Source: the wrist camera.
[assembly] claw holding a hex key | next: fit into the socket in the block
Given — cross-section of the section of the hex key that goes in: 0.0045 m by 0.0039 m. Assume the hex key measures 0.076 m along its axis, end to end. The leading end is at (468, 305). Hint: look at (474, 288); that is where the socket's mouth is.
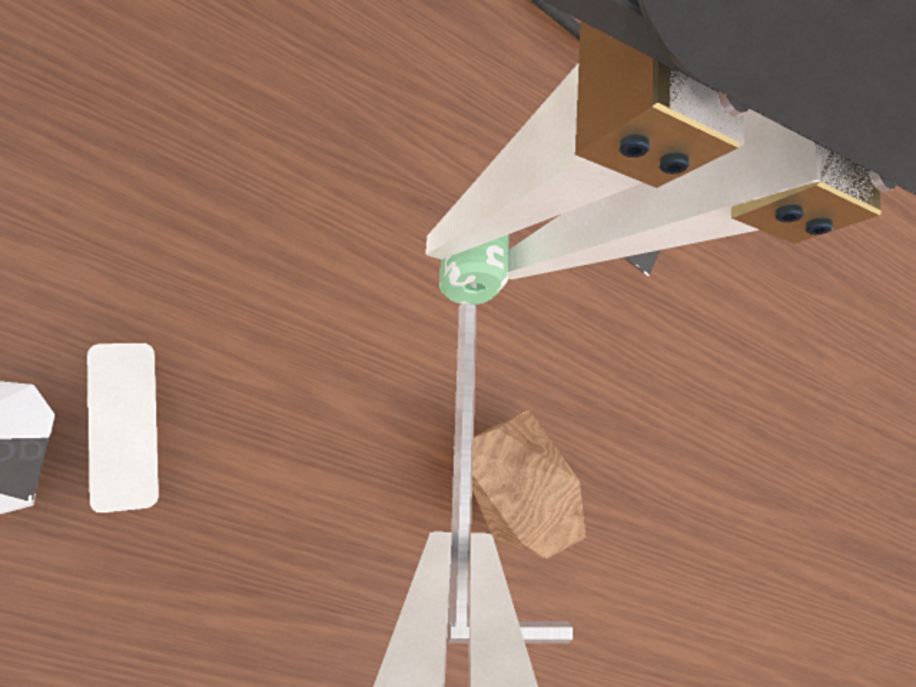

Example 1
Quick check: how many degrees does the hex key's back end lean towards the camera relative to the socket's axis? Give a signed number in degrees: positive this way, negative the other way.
-7
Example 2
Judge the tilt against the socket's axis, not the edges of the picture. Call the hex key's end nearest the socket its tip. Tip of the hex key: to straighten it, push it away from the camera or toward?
Away
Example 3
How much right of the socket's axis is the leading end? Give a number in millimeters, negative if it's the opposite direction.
-1.4
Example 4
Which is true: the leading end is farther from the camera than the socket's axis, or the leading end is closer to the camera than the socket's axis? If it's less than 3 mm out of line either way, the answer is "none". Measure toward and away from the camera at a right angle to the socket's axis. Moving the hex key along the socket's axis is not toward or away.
Closer
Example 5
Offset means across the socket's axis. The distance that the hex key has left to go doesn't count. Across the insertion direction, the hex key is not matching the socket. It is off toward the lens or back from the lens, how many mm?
Toward the lens, 4.5 mm.
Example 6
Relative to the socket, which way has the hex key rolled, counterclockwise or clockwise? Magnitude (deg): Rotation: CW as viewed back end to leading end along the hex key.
Unclear from this view: somewhere between 24 deg clockwise and 12 deg counterclockwise. I'd look again from closer, or from another side.
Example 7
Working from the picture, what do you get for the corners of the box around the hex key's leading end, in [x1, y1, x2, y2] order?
[459, 302, 476, 308]
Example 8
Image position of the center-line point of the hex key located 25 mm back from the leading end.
(465, 407)
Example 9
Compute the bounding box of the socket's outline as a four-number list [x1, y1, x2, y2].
[464, 283, 483, 292]
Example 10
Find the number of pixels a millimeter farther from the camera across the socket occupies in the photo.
1.8
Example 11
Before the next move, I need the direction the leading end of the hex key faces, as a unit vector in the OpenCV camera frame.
[0.03, -0.96, 0.28]
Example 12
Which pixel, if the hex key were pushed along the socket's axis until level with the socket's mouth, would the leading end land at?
(468, 279)
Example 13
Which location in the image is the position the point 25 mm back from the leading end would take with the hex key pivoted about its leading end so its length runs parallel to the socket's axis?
(465, 403)
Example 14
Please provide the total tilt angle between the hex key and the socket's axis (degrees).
7
